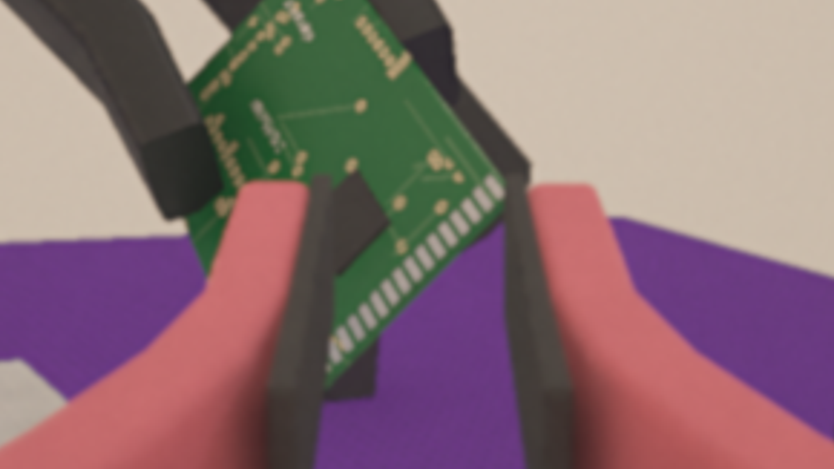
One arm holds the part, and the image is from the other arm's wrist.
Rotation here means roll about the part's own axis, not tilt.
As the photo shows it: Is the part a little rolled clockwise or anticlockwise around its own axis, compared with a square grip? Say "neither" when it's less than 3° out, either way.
Anticlockwise

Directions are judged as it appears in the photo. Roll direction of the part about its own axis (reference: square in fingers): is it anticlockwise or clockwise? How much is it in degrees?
Anticlockwise, 32°

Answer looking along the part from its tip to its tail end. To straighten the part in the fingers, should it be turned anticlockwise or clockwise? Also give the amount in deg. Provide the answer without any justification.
Clockwise, 32°
